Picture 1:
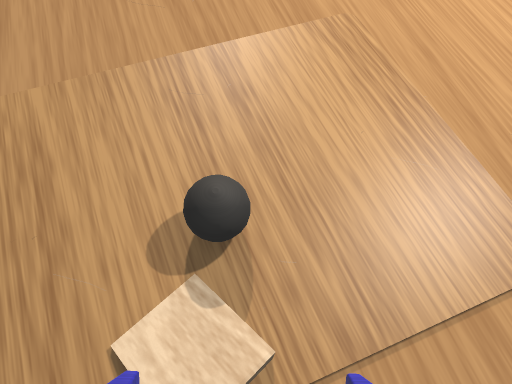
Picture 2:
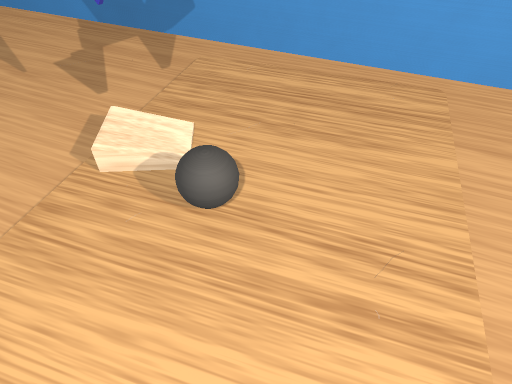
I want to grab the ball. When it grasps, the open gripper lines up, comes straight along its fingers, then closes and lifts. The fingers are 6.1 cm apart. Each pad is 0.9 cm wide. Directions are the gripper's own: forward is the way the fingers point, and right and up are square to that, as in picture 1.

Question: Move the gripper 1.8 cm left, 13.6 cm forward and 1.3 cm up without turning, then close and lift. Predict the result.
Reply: It's held firmly, and lifts cleanly.
